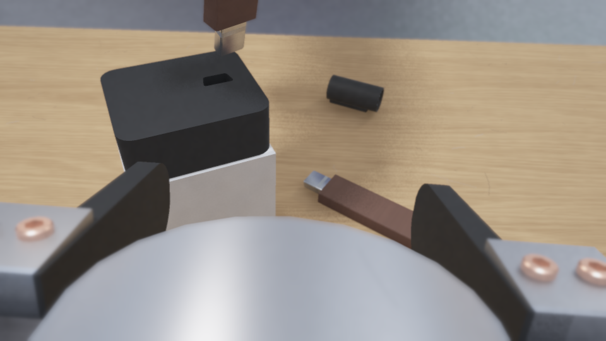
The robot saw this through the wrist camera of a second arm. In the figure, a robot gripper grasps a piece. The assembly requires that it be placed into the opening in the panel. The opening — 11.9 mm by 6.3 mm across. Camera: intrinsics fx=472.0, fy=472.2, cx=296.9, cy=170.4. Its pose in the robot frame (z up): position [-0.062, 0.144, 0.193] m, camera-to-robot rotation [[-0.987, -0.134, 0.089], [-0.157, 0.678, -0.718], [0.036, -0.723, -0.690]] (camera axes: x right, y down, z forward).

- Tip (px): [227, 48]
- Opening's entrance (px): [216, 79]
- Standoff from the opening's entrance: 14.2 mm
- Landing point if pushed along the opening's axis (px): [230, 81]
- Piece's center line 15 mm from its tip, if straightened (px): [224, 10]
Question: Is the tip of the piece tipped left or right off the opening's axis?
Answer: Left
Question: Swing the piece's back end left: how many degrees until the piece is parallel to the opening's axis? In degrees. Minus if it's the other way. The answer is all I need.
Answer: 8
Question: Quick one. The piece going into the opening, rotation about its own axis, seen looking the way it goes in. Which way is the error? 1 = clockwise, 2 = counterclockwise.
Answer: 2
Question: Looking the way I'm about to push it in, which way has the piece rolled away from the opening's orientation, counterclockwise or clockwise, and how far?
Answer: Counterclockwise, 21°.
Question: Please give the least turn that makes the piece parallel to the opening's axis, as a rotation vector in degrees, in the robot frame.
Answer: [3, 9, 0]
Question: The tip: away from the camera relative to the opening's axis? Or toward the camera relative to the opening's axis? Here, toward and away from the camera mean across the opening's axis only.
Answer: Toward
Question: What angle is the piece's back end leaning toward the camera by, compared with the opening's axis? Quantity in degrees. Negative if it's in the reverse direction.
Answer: 5
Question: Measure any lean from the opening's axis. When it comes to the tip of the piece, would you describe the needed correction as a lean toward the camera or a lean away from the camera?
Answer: Toward
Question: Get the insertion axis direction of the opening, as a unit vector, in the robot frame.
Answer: [0.00, 0.00, -1.00]
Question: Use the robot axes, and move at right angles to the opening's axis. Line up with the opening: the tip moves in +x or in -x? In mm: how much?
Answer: +x, 5.4 mm
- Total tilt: 9°
